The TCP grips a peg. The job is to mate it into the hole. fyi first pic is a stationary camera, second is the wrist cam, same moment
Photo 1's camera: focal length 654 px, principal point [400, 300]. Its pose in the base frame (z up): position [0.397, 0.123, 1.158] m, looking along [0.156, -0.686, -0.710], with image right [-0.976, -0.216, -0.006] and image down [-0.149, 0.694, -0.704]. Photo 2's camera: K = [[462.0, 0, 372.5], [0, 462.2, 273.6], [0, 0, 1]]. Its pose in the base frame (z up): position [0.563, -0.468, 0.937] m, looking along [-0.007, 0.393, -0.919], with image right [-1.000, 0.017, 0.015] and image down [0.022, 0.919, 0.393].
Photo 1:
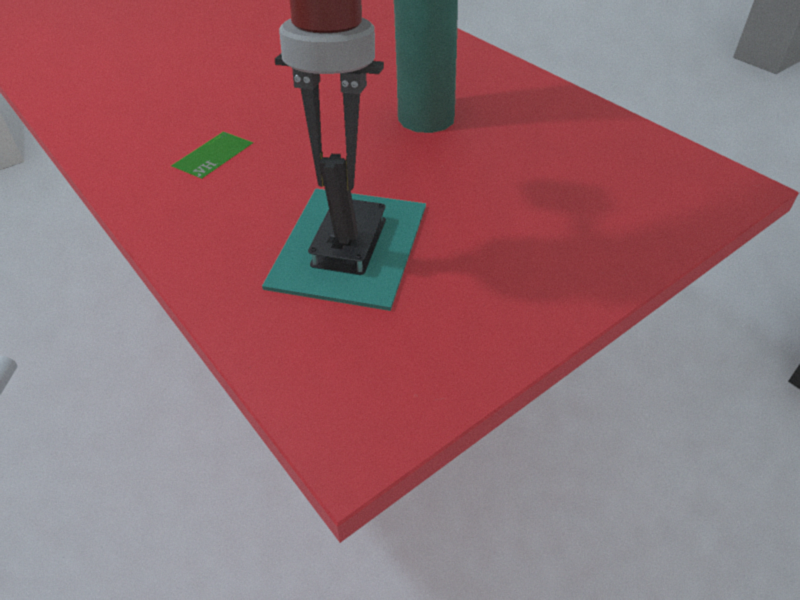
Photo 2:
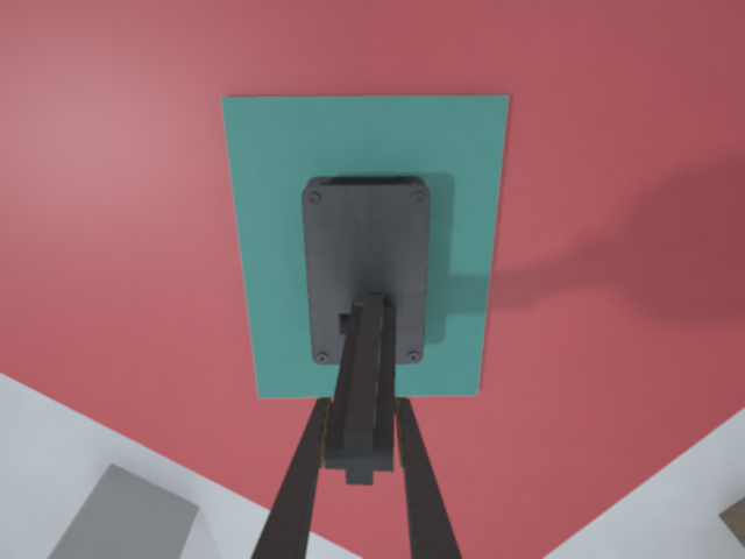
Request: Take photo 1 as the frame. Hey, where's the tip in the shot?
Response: [346, 236]
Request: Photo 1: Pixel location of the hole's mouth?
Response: [340, 240]
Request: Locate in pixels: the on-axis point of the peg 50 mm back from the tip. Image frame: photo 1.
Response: [339, 196]
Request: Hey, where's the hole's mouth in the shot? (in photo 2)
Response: [364, 323]
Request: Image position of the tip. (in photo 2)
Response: [374, 314]
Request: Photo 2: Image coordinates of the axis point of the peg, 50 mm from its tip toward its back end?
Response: [367, 378]
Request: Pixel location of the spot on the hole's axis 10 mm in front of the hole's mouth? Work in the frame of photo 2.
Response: [364, 334]
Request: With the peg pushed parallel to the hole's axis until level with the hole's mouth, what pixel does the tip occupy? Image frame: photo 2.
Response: [373, 312]
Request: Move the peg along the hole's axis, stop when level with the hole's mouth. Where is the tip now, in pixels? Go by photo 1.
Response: [346, 237]
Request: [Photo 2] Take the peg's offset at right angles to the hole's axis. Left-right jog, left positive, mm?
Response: 4.9 mm
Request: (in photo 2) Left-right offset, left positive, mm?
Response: -4.9 mm
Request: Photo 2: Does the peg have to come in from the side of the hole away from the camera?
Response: No
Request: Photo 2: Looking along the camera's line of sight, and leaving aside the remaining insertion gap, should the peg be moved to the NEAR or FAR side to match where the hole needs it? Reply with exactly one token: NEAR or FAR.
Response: FAR
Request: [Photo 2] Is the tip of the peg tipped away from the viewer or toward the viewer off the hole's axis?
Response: Toward
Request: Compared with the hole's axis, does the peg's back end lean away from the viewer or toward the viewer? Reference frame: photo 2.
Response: Away
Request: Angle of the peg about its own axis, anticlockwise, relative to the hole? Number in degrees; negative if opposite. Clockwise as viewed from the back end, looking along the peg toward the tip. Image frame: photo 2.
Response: 0.0
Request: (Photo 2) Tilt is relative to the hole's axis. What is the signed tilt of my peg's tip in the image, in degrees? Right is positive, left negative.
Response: 4.0°
